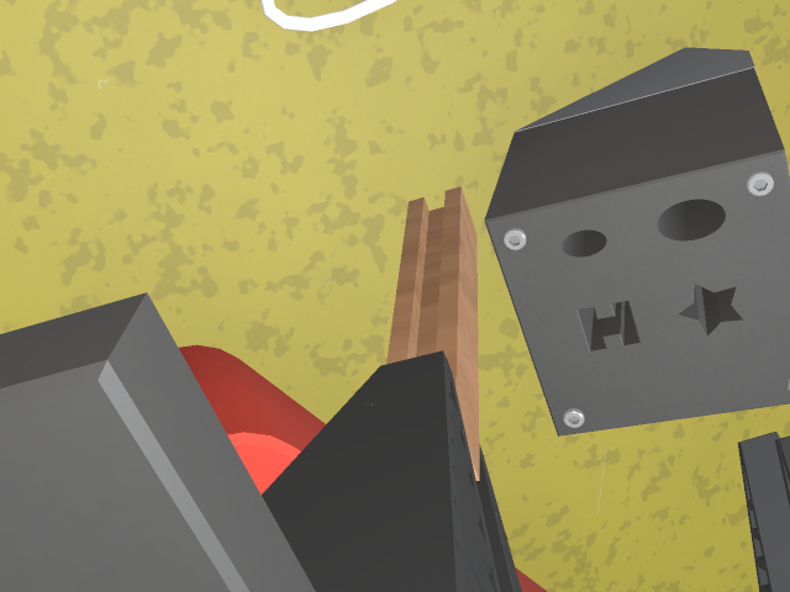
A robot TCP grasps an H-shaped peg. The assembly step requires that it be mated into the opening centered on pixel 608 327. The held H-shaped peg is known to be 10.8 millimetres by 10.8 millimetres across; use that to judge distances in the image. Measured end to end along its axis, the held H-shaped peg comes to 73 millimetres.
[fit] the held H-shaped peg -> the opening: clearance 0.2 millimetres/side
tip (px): (443, 216)
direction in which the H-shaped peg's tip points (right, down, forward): [0.08, -0.52, 0.85]
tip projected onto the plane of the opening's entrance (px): (456, 185)
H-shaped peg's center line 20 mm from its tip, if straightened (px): (423, 262)
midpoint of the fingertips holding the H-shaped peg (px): (432, 409)
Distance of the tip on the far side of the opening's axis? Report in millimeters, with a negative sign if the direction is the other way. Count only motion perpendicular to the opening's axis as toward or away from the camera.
-26.8
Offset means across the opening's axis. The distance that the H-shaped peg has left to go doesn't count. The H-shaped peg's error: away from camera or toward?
Toward the camera.
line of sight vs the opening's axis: 31 deg
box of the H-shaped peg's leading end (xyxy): [414, 189, 471, 242]
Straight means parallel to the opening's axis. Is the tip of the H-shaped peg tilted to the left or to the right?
The tip is tilted to the left.
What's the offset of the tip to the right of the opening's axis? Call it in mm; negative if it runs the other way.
-38.7
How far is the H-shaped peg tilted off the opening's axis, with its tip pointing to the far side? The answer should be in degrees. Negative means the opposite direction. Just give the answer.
0
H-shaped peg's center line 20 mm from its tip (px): (440, 265)
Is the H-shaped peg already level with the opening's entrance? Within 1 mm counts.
no
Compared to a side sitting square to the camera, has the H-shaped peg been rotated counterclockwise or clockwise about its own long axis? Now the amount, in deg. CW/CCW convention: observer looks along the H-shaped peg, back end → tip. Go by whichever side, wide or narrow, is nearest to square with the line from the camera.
21 deg counterclockwise
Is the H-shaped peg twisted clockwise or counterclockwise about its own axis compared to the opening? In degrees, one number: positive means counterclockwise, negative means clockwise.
-1
